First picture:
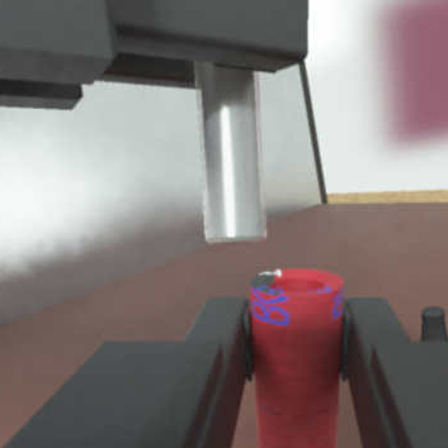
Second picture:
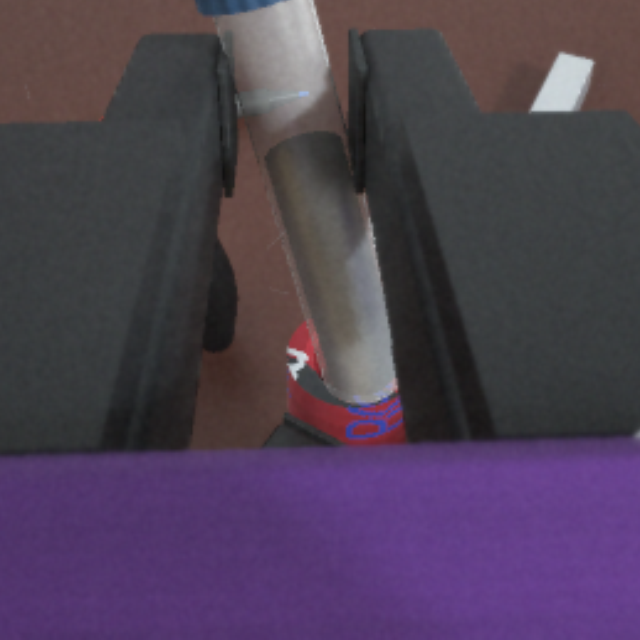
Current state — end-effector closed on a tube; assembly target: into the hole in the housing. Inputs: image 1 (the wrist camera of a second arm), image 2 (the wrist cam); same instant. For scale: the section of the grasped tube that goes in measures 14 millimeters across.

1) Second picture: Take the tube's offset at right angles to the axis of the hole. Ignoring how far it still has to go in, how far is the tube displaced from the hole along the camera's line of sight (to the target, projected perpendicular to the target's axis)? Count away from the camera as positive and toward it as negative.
-16.8 mm

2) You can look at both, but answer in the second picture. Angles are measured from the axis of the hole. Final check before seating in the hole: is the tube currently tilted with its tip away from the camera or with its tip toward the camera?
It is tilted with its tip 5° toward the camera.

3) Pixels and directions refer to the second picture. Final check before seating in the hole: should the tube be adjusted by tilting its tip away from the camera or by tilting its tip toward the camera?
It should be adjusted by tilting its tip 5° away from the camera.

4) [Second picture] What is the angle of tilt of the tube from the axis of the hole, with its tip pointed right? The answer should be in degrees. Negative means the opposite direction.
14

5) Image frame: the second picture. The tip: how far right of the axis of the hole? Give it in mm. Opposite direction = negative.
2.6

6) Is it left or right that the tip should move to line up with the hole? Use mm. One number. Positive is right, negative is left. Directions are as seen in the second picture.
-2.6
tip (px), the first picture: (236, 242)
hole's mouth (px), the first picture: (296, 281)
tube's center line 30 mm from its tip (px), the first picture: (229, 108)
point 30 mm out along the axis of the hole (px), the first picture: (296, 161)
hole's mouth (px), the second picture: (352, 353)
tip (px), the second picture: (367, 374)
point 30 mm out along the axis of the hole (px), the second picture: (355, 222)
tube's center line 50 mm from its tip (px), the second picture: (288, 97)
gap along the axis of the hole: 12.4 mm
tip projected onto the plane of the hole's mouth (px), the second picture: (365, 429)
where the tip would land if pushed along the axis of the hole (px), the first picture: (239, 293)

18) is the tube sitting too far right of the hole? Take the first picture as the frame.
no

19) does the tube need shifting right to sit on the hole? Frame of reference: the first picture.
yes
